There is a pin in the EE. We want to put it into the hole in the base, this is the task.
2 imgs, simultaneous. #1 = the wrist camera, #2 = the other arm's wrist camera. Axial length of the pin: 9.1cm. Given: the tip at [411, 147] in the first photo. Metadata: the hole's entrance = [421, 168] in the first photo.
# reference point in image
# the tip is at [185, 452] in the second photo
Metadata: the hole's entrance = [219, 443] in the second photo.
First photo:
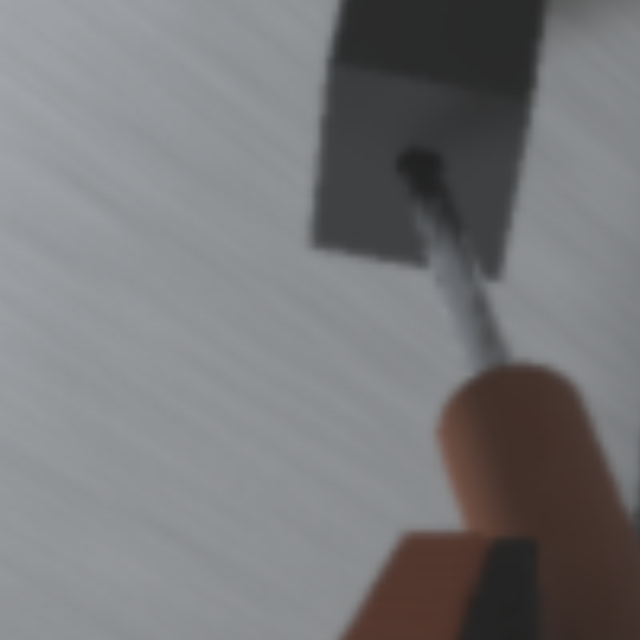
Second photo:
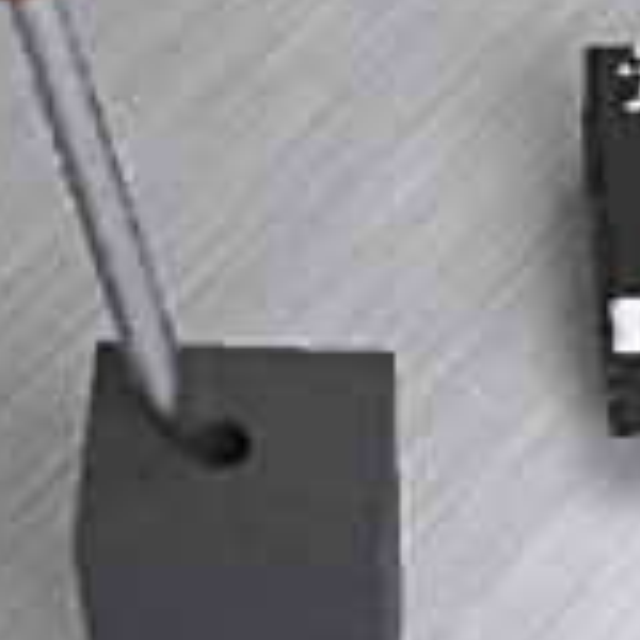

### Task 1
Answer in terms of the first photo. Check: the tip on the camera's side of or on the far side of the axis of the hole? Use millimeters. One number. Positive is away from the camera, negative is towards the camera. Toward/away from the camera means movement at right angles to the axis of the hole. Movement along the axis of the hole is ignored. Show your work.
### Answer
The first photo: tip at [411, 147], hole at [421, 168]
The second photo: tip at [185, 452], hole at [219, 443]
Let g be the gap along the axis, d the offset away from the first photo's camera, and s the offset to the right in the first photo
s ≈ -0.9 mm
In the first photo it looks -1.3 mm out along the axis: 0.66 g + 0.75 d = -1.3
In the second photo it looks -2.0 mm across the axis (right is positive): 0.98 d + 0.19 s = -2.0
Solving: g = 0.2 mm, d = -1.9 mm
=> -1.9
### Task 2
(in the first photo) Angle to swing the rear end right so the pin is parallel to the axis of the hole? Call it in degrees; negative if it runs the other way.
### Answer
-15
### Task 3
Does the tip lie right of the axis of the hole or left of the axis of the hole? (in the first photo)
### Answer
Left
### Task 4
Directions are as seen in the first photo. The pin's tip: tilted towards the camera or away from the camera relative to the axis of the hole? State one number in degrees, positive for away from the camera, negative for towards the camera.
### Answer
14
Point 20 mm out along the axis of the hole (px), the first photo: [387, 359]
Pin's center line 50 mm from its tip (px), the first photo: [565, 573]
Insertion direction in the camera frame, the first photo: [0.03, -0.80, 0.60]
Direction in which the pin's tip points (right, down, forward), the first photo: [-0.28, -0.66, 0.69]
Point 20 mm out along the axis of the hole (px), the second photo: [198, 230]
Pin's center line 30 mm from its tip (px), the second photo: [41, 22]
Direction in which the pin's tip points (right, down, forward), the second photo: [0.21, 0.74, 0.64]
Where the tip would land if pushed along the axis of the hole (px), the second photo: [186, 455]
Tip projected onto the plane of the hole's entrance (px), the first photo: [411, 145]
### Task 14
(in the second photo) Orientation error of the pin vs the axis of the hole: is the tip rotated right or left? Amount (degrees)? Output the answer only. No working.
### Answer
Right, 10 deg
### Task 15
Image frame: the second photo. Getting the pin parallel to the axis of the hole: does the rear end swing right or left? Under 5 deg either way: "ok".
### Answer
Right
